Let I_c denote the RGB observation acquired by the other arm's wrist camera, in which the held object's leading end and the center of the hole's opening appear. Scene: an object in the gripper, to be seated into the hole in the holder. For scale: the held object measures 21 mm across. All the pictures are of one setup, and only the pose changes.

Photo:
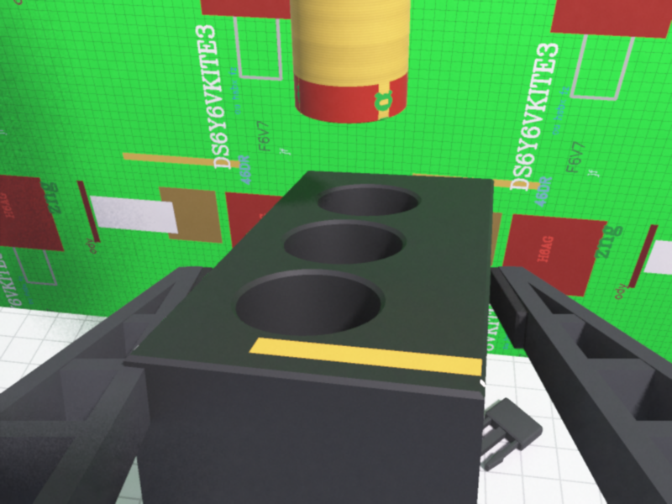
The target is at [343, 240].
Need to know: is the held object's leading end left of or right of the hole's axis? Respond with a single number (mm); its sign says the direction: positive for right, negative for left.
1.6
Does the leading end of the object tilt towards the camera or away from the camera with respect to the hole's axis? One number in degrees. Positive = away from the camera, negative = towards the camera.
10
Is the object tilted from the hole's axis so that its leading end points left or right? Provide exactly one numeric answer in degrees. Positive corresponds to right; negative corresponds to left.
0
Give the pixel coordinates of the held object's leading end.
[350, 104]
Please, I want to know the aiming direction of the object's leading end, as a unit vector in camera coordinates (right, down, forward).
[0.02, 0.86, 0.51]

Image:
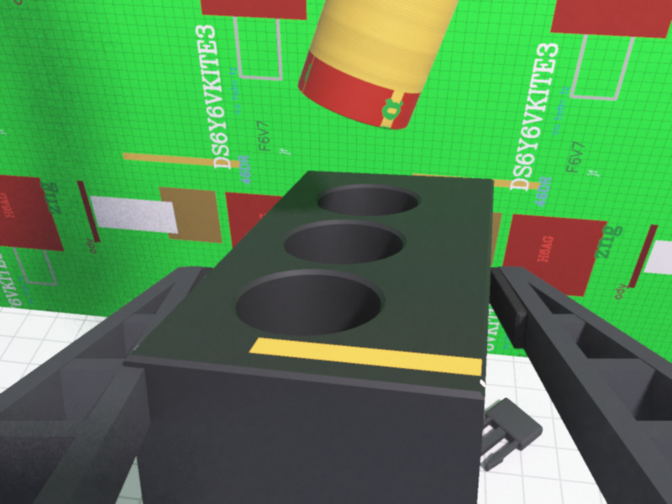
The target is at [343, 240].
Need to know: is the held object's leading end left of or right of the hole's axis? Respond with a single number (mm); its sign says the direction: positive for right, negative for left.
1.9
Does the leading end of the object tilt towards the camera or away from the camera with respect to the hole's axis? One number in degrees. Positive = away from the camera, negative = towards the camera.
4
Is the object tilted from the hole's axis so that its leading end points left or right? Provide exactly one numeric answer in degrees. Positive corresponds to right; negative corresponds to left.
-20
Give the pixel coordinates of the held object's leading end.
[352, 106]
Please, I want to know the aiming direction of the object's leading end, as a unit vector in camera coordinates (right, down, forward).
[-0.33, 0.85, 0.41]

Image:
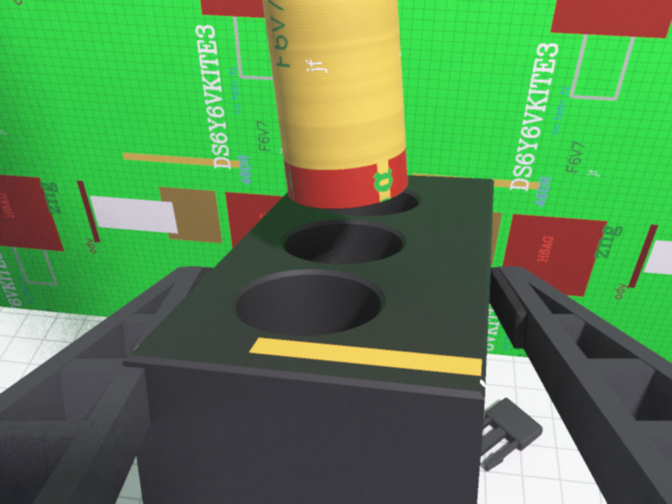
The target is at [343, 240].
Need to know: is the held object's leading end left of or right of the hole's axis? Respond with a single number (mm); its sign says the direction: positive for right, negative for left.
0.9
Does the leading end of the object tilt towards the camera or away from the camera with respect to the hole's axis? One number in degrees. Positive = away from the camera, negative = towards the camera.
3
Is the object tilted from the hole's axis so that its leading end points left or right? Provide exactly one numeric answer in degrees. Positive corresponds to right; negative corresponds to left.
5
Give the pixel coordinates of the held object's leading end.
[347, 188]
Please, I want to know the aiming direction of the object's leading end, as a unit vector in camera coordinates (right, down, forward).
[0.10, 0.91, 0.41]

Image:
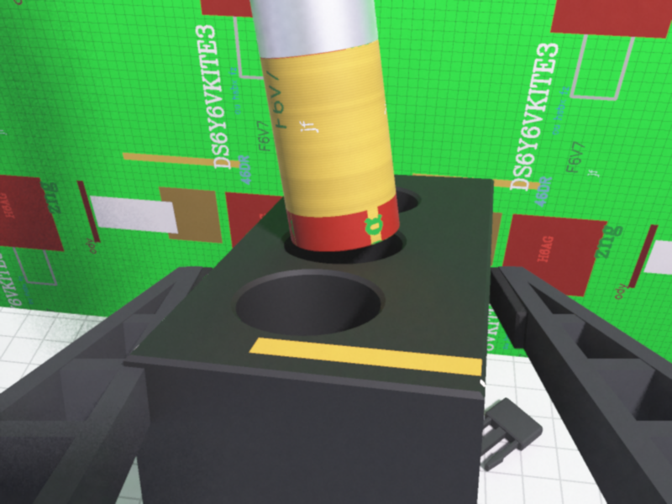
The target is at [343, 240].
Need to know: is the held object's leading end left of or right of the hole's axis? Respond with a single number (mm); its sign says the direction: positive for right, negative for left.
0.4
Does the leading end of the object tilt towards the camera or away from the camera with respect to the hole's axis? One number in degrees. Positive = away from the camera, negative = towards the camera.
0
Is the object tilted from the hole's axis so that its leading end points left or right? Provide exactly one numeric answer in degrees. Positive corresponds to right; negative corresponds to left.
7
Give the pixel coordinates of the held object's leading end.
[345, 232]
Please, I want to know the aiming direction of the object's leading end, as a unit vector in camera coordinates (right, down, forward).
[0.14, 0.93, 0.35]

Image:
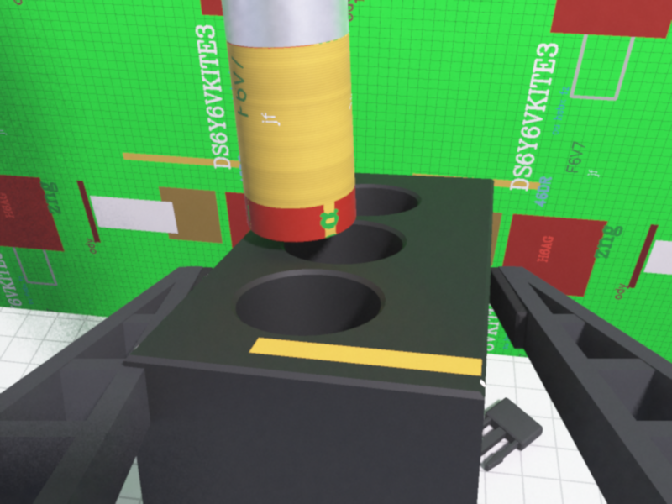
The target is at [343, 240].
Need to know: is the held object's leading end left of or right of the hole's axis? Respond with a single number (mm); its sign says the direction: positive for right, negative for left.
-7.9
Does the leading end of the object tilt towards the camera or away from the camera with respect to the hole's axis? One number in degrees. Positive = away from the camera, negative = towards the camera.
6
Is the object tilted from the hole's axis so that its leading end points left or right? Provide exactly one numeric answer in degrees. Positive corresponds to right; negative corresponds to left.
2
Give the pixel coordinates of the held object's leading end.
[302, 219]
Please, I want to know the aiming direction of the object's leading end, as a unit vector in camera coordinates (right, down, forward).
[0.05, 0.89, 0.46]

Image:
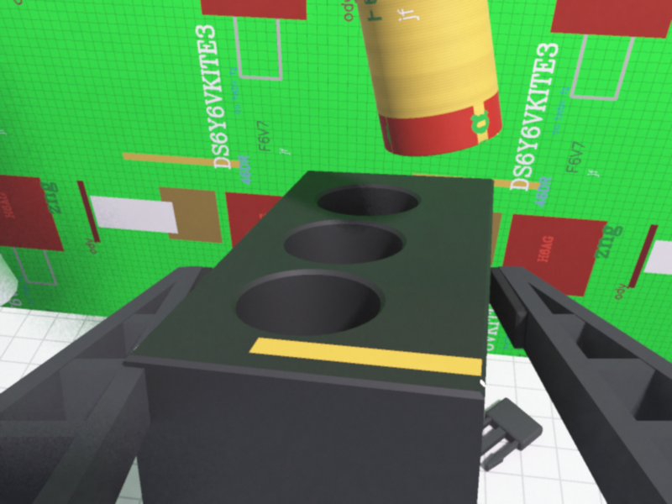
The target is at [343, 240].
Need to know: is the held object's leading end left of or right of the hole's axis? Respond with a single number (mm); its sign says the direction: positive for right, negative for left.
18.1
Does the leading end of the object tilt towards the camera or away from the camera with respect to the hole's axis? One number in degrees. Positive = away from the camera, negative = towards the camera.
4
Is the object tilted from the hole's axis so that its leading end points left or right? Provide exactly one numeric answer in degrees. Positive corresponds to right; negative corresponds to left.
11
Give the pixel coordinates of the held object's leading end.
[442, 137]
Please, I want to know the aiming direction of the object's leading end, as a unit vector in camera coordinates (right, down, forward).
[0.21, 0.89, 0.40]

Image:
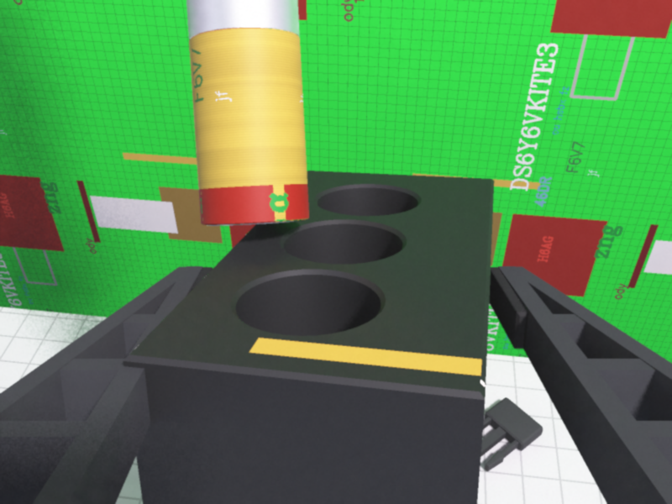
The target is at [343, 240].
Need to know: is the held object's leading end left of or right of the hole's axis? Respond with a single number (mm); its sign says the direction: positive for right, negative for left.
-16.8
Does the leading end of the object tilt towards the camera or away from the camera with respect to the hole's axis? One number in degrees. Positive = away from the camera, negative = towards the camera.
-17
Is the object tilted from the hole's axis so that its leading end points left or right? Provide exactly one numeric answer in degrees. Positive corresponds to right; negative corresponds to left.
1
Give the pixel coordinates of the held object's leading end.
[255, 222]
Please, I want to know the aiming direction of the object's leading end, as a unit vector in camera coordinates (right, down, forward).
[0.05, 1.00, 0.08]

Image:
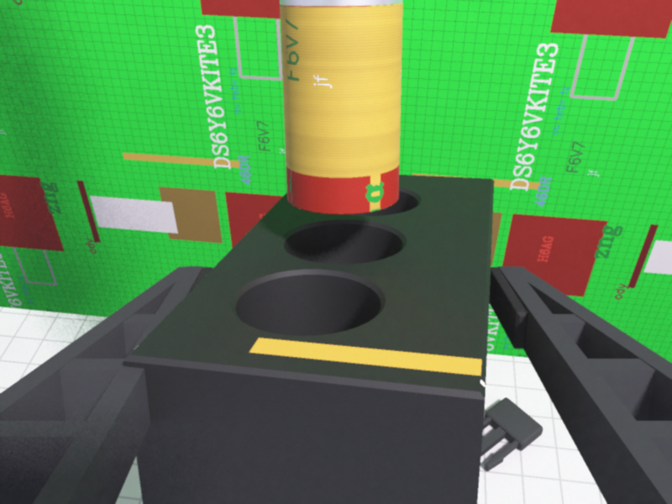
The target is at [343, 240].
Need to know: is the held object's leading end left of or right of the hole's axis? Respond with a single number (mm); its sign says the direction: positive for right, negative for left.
0.0
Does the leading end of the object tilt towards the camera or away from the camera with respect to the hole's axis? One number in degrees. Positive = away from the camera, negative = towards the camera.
0
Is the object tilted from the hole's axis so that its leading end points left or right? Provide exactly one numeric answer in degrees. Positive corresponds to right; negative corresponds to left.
0
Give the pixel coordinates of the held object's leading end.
[342, 198]
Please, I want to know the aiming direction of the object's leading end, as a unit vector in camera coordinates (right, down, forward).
[0.01, 0.93, 0.36]
